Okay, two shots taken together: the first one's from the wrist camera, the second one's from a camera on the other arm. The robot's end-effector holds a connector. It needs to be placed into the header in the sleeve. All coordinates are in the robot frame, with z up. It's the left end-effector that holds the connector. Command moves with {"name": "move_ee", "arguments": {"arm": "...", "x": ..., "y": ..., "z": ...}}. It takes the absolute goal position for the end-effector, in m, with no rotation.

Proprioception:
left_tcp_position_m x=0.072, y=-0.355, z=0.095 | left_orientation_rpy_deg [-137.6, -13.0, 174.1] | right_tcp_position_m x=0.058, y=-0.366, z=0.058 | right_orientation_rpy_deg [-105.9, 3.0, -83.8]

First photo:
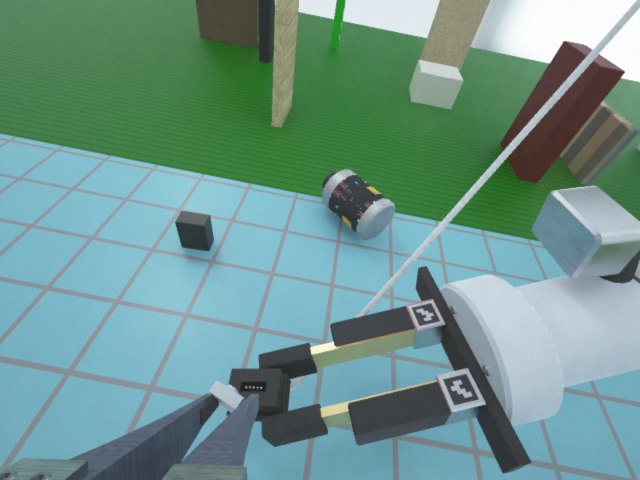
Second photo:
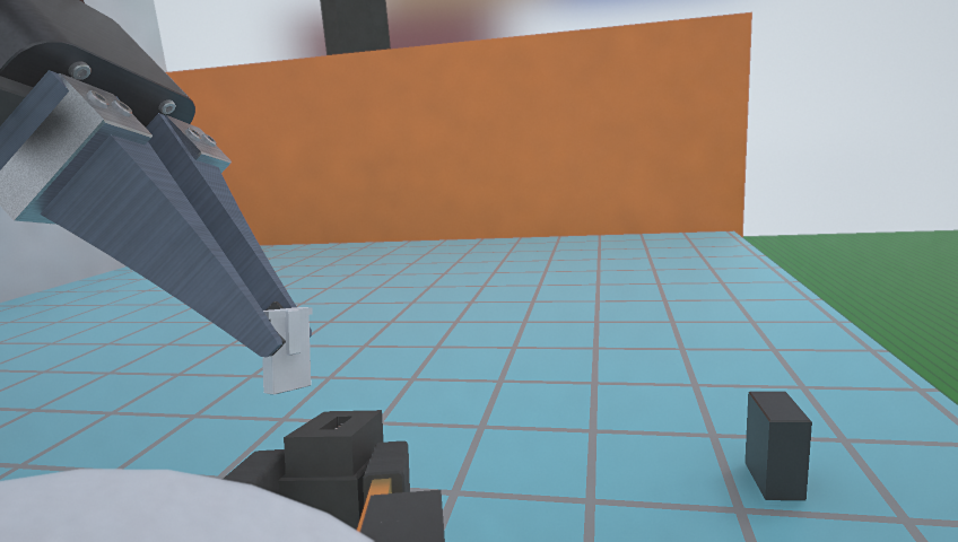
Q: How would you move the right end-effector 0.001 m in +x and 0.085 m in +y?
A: {"name": "move_ee", "arguments": {"arm": "right", "x": 0.059, "y": -0.281, "z": 0.058}}
